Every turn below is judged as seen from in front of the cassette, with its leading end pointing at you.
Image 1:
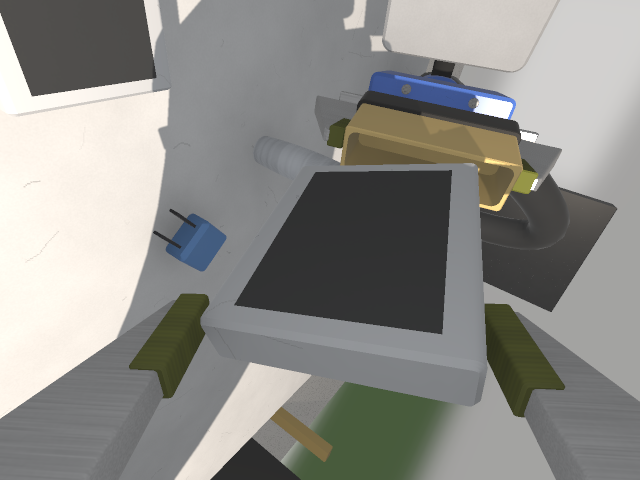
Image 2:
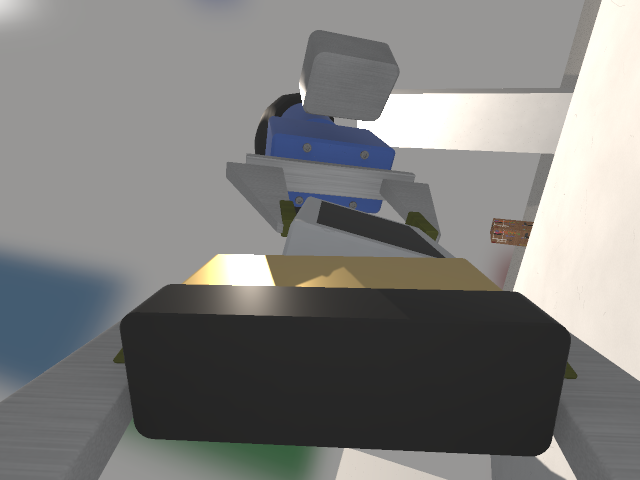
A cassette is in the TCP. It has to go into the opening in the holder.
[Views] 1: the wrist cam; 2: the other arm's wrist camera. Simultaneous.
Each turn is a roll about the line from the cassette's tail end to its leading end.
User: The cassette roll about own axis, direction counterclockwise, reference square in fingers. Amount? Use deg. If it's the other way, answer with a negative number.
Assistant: -9

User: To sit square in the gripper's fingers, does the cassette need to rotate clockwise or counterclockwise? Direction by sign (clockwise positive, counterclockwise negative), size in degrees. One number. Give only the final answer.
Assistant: -9
